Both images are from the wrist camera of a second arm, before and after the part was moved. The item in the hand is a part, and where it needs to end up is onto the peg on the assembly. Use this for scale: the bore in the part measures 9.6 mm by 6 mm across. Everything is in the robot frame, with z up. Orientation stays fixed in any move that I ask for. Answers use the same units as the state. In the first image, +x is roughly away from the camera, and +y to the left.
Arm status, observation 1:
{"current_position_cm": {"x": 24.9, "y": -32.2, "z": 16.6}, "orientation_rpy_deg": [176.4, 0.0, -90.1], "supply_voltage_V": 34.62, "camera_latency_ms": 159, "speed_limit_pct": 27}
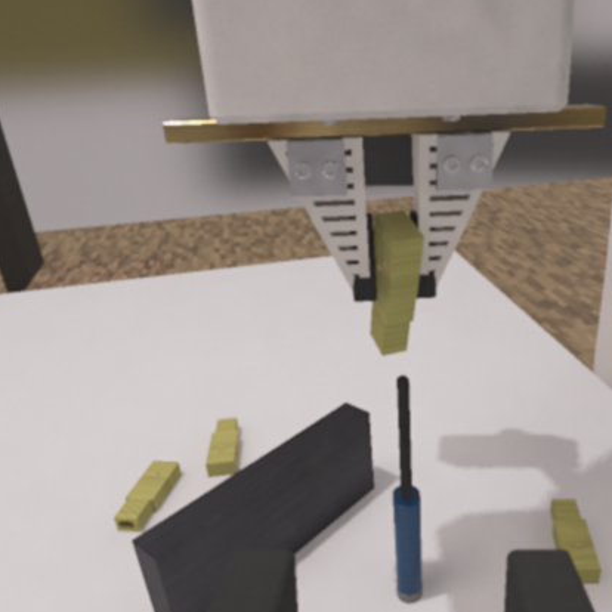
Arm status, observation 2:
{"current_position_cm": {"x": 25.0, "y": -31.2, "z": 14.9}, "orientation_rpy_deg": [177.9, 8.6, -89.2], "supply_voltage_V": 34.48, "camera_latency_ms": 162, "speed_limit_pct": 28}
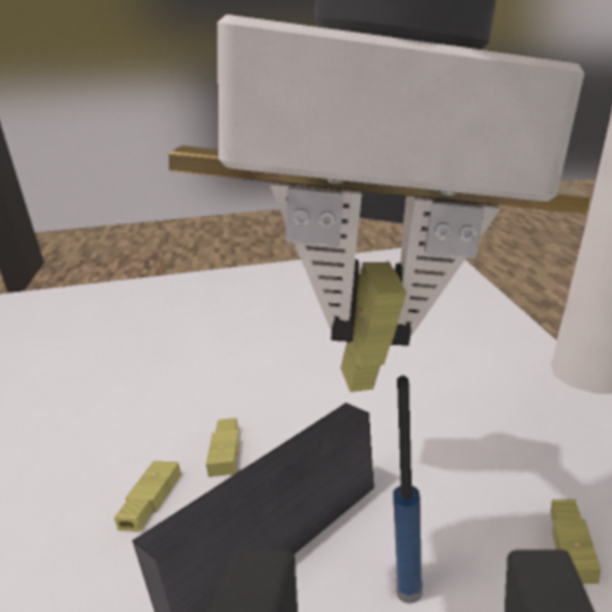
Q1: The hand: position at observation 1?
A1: {"x": 24.9, "y": -32.2, "z": 16.6}

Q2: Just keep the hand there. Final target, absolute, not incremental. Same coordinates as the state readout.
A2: {"x": 25.0, "y": -31.2, "z": 14.9}
